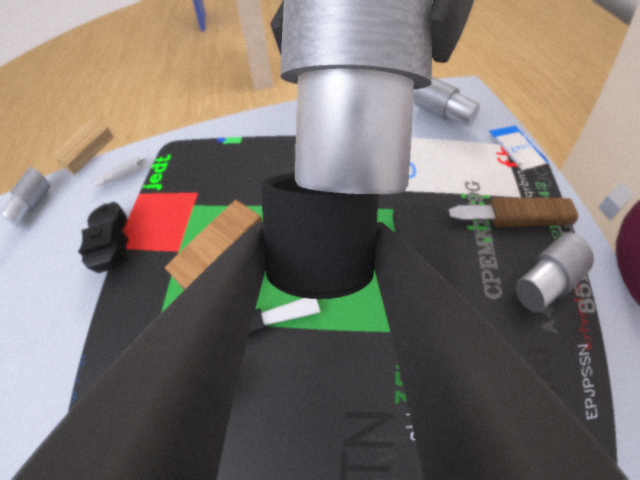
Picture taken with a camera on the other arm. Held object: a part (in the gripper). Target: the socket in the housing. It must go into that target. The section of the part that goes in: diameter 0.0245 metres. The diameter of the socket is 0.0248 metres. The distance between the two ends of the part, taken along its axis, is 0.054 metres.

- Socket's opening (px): (320, 181)
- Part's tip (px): (351, 185)
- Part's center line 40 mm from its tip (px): (357, 6)
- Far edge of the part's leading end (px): (349, 180)
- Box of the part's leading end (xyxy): [297, 179, 404, 194]
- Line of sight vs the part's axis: 83°
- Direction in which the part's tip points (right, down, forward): [-0.03, 0.96, 0.27]
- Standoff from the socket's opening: 2.1 mm
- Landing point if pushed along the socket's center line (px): (351, 195)

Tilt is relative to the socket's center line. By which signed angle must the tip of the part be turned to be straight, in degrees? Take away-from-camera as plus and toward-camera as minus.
+5°

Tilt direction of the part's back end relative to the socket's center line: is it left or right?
Right

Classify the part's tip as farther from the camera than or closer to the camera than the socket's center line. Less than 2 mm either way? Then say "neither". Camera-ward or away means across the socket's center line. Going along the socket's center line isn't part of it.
Closer

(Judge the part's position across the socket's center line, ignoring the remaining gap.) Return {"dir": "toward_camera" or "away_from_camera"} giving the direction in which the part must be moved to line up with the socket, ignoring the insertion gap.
{"dir": "away_from_camera"}
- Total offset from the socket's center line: 16.9 mm
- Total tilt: 5°
